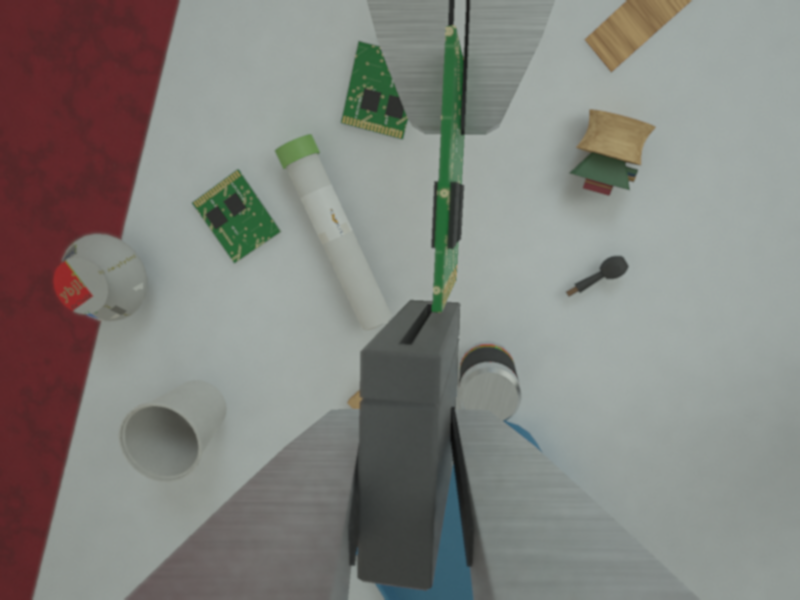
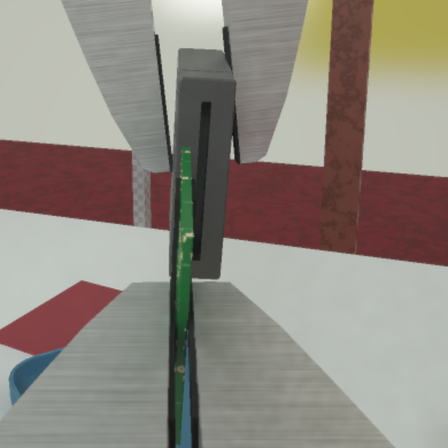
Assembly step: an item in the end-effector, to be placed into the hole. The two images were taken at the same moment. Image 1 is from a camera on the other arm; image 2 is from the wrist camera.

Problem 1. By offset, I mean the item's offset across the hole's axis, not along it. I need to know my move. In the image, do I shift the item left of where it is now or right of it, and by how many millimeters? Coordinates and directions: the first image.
Left of it, 4.5 mm
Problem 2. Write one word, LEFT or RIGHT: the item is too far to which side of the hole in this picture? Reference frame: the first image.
RIGHT
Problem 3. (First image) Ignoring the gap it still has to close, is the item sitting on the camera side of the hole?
No
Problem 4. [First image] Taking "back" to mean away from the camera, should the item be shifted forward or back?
forward
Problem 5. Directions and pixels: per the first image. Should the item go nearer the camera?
Yes
